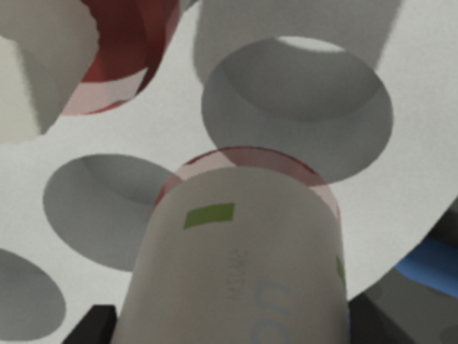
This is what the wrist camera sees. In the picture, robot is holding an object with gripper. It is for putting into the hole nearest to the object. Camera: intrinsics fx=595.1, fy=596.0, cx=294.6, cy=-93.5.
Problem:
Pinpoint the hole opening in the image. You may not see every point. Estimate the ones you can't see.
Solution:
x=296, y=116

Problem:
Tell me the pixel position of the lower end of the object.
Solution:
x=248, y=216

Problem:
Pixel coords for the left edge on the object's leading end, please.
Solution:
x=166, y=206

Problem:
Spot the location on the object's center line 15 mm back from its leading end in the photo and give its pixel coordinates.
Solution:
x=239, y=290

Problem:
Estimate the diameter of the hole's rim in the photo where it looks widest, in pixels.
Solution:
194 px

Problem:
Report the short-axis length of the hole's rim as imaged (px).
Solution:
148 px

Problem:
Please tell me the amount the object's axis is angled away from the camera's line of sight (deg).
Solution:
45°

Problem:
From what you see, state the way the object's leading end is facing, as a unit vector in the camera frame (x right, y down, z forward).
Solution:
[0.02, -0.30, 0.96]

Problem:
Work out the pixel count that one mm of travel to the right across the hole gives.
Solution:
5.0

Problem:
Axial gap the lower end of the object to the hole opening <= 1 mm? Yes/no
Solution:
no

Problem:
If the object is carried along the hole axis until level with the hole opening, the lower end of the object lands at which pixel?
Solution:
x=259, y=151

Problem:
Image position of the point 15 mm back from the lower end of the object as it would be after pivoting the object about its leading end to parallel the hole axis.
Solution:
x=233, y=297

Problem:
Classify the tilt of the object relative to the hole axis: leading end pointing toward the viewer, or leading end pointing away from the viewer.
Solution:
away

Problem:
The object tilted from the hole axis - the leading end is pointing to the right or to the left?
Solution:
left

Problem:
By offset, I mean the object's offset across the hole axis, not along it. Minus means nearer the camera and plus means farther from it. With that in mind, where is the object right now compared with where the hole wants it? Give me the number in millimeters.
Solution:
+11 mm
